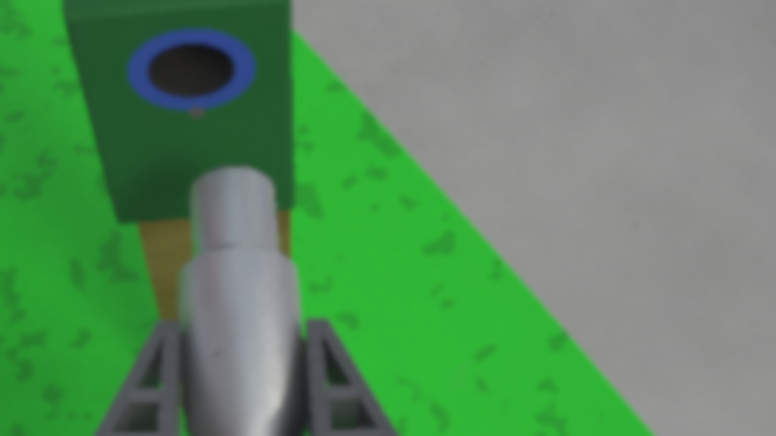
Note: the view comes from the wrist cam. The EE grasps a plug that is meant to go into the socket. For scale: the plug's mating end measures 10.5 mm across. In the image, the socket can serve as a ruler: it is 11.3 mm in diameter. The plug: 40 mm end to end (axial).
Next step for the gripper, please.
Shift the plug 4 mm to the left and 8 mm toward the viewer. Then slide it straight in.
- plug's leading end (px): (231, 181)
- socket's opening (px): (191, 70)
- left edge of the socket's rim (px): (146, 74)
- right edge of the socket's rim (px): (235, 68)
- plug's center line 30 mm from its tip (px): (245, 399)
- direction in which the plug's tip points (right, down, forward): [-0.07, -0.89, 0.44]
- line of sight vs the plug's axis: 55.8 deg
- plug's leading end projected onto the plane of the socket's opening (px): (225, 108)
